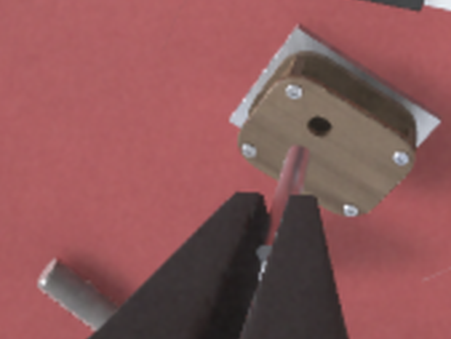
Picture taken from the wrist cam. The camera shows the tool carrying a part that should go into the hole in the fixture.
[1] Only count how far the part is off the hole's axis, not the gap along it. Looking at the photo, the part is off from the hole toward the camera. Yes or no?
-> Yes
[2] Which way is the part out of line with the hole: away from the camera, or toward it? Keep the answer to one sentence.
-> It is out of line toward the camera.
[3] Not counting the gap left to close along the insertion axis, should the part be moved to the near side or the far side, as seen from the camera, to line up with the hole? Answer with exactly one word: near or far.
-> far
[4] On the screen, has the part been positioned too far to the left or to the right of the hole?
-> It has been positioned too far to the left.
